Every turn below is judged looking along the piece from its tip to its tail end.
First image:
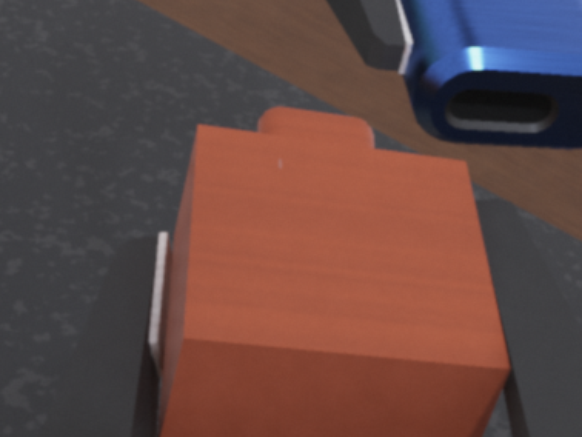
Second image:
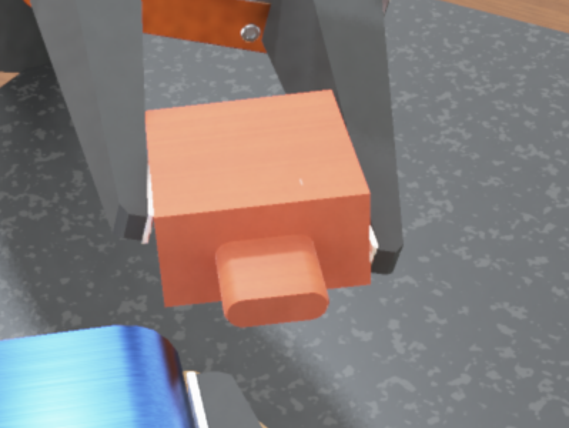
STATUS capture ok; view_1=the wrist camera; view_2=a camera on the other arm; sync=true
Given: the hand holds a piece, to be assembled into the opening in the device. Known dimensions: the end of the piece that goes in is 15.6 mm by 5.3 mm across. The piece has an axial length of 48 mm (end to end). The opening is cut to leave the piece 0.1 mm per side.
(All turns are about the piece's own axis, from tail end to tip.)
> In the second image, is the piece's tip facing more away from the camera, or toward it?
Toward
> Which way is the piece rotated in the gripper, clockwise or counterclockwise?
Counterclockwise
